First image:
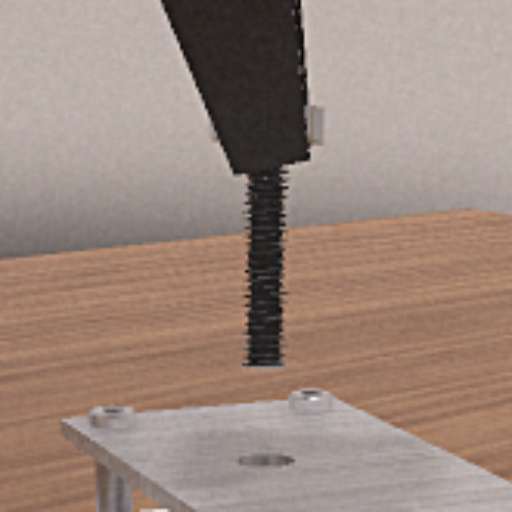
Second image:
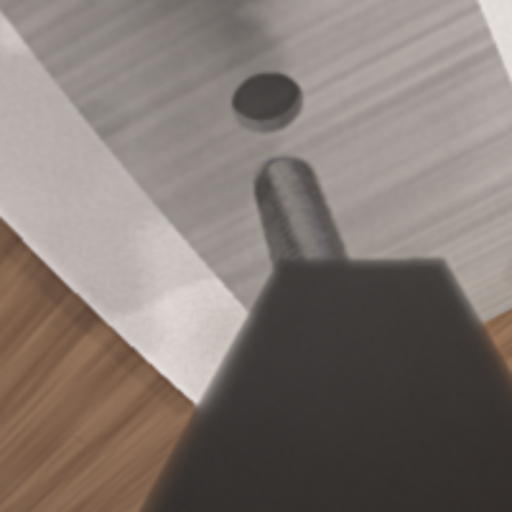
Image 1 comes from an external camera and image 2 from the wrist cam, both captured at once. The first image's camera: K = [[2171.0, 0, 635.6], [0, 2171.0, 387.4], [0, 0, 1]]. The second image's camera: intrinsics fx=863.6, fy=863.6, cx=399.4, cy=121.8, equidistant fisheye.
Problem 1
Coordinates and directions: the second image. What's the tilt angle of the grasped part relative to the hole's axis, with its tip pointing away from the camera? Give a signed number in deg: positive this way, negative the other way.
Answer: 9
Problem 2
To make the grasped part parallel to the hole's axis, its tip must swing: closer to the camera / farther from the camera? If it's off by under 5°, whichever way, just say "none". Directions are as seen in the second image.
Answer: Closer
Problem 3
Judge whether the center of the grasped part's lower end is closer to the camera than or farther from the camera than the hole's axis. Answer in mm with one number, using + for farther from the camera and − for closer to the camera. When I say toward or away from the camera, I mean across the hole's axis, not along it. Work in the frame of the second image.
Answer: 0
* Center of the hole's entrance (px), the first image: [265, 460]
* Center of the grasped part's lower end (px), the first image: [264, 367]
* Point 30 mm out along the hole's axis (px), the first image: [265, 228]
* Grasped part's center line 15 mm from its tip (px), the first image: [265, 249]
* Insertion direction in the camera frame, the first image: [-0.03, 0.98, 0.20]
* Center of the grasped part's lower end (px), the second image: [284, 181]
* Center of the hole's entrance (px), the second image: [267, 103]
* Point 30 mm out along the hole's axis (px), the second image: [325, 324]
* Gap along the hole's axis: 12 mm
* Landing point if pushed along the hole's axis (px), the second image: [266, 106]
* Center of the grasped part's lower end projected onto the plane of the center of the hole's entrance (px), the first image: [264, 461]
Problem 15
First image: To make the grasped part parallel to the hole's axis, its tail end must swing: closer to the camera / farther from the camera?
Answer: Closer
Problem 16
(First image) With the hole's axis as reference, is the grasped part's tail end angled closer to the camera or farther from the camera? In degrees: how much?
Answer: 9° farther
